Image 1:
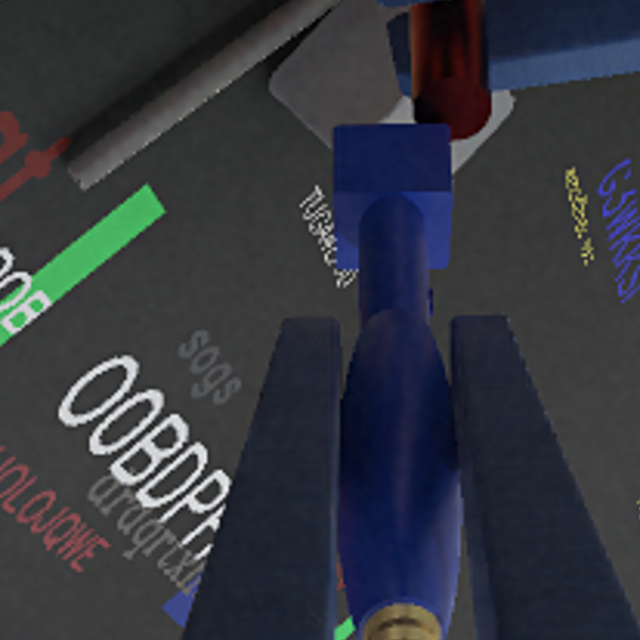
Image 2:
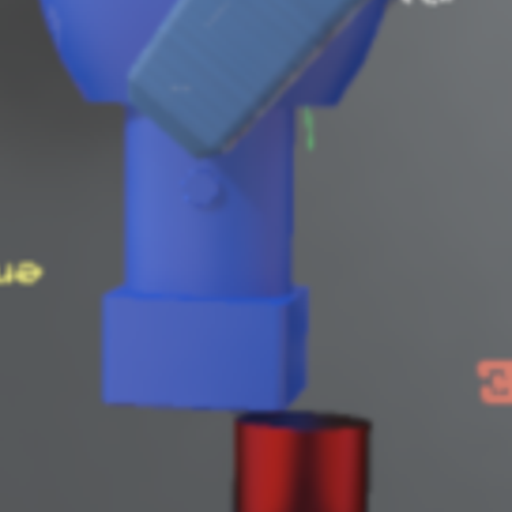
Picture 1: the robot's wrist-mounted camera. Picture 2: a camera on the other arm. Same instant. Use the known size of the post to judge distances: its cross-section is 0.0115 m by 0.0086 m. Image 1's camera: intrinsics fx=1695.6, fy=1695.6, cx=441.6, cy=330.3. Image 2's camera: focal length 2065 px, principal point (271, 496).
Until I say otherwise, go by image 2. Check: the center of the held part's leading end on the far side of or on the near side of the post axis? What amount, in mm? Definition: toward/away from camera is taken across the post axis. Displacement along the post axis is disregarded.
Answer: Far side, 8.1 mm
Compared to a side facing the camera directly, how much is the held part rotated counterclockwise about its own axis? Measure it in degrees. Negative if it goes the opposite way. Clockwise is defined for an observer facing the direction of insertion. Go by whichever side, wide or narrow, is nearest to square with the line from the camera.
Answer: -11
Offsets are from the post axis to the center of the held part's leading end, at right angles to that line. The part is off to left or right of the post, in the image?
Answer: Left
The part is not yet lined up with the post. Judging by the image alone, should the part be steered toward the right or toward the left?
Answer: Toward the right
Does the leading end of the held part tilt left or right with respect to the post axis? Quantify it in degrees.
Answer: 0 degrees
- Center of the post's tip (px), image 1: (452, 110)
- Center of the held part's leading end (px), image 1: (391, 163)
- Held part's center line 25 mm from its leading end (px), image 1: (395, 358)
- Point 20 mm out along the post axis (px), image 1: (459, 268)
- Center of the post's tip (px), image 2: (302, 420)
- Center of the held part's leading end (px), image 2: (207, 396)
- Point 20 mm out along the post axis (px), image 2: (307, 176)
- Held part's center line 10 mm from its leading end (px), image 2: (208, 281)
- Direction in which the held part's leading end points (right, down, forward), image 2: [-0.02, 0.97, 0.23]
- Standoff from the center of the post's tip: 0.4 mm
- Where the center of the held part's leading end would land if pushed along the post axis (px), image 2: (207, 401)
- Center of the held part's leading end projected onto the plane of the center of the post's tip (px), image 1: (391, 160)
